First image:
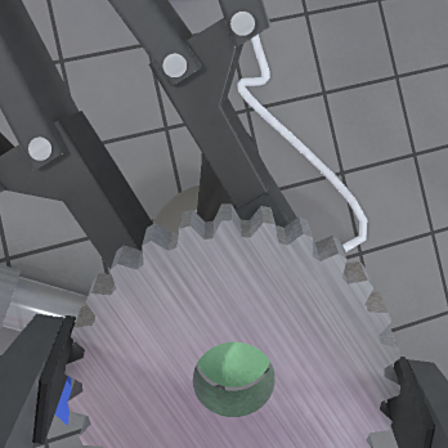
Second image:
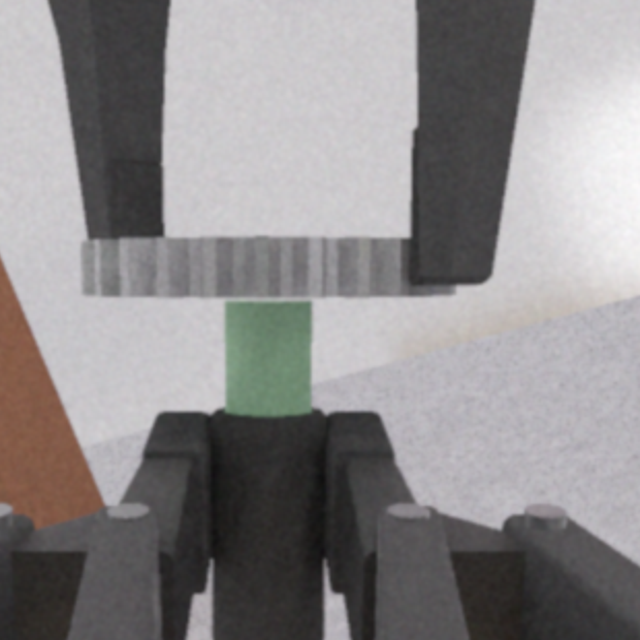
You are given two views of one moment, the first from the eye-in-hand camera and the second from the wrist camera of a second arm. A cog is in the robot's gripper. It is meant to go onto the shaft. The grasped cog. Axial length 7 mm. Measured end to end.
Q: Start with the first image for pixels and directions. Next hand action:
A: It's lined up and straight, so guide it straight on.
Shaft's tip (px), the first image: [233, 352]
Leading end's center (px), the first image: [233, 355]
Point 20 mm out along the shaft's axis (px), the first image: [235, 424]
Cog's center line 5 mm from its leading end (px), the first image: [233, 371]
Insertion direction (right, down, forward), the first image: [-0.02, -0.18, 0.98]
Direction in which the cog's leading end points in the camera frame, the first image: [-0.02, -0.18, 0.98]
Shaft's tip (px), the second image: [268, 301]
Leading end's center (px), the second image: [268, 295]
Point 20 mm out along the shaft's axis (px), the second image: [268, 160]
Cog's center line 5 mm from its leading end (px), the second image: [268, 260]
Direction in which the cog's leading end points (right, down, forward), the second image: [0.00, 0.99, 0.16]
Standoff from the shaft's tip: 1 mm
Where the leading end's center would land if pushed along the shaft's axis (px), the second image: [268, 301]
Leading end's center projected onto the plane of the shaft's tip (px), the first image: [233, 352]
